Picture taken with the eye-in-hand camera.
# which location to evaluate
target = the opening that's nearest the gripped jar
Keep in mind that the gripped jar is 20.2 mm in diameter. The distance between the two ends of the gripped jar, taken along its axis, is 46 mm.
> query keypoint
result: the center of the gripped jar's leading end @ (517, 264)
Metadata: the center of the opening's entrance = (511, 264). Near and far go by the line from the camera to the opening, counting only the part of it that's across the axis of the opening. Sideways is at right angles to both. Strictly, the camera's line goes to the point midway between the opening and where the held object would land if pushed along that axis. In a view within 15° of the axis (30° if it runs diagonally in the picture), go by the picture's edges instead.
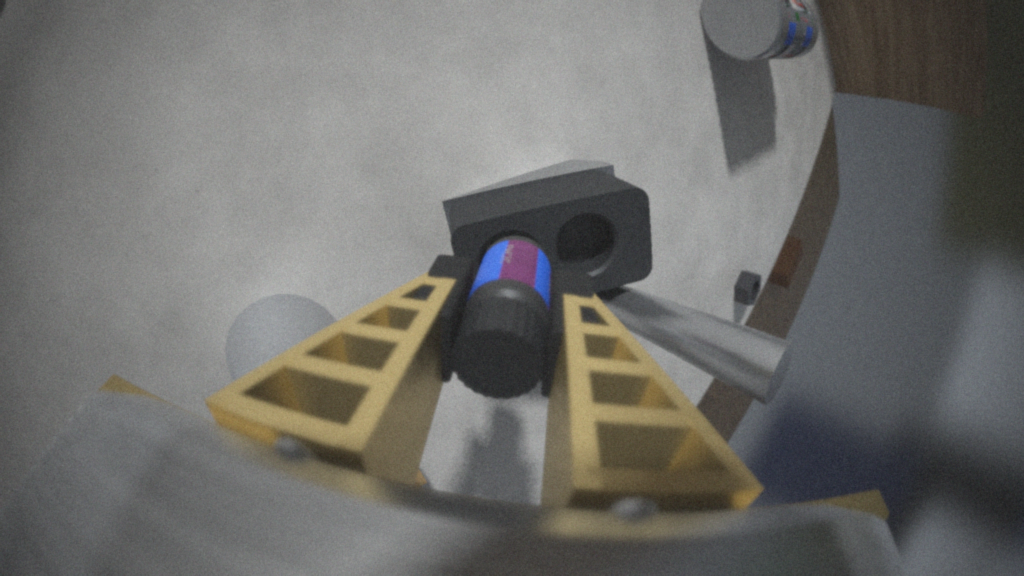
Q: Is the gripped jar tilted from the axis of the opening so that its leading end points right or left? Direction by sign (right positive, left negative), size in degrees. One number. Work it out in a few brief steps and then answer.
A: Leading end at (517, 264)
30 mm back along its center line: (505, 321)
If it were straight, that would be at (538, 312)
The difference has a component of 33.8 px left
At about 4.26 px/mm, that's 33.8 / 4.26 = 7.9 mm
Its rear end leans asin(7.9 / 30) = 15° that way, so its leading end points right
Answer: 15
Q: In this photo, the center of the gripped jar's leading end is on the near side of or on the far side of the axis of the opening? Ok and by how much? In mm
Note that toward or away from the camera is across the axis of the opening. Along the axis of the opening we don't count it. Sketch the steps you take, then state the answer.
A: Leading end at (517, 264), opening at (511, 264)
Gap along the axis ≈ 19.8 mm
Pushed straight in, it lands at (507, 243)
Its miss has a component of 20.7 px to the near side
Scale that way ≈ 2.64 px/mm
Offset = 20.7 / 2.64 = 7.8 mm
Answer: 7.8 mm to the near side
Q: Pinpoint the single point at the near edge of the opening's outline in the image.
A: (499, 236)
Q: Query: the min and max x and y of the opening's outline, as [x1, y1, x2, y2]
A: [479, 233, 542, 292]
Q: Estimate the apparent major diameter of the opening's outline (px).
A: 64
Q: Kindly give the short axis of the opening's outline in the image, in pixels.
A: 58
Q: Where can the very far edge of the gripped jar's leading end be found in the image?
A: (526, 286)
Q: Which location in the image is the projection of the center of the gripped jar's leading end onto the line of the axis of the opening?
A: (521, 288)
